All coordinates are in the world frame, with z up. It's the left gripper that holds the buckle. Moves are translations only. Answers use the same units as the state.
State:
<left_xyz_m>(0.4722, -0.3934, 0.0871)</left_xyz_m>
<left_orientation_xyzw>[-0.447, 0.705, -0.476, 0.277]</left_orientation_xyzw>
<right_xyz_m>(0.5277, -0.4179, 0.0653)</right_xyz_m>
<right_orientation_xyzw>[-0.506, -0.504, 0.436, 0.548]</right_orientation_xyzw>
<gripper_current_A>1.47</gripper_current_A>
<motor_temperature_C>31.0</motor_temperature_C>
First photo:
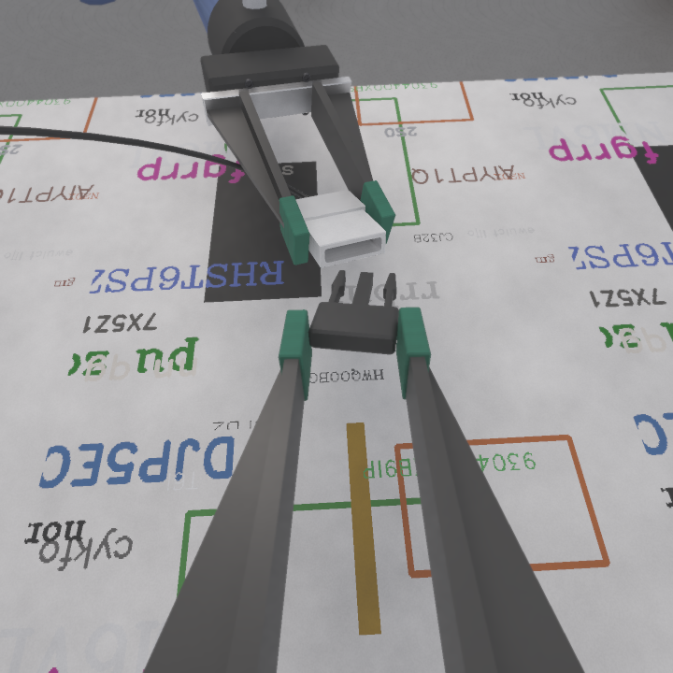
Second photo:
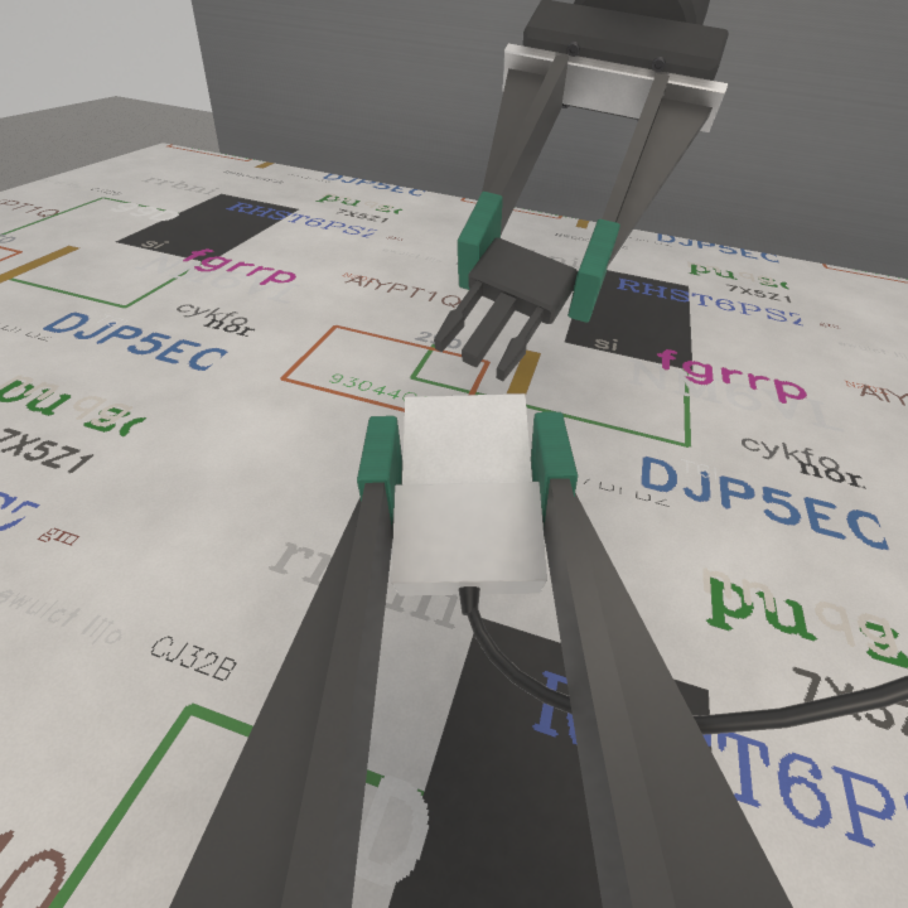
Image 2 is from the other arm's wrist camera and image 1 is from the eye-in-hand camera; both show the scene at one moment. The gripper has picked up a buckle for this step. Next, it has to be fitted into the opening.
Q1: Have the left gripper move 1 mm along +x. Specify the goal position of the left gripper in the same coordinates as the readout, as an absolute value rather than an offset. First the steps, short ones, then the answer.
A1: Now at (0.4722, -0.3934, 0.0871)
Move by (0.0010, 0.0000, 0.0000)
x: 0.4722 + 0.0010 = 0.4732
y: -0.3934 + 0.0000 = -0.3934
z: 0.0871 + 0.0000 = 0.0871
=> (0.4732, -0.3934, 0.0871)
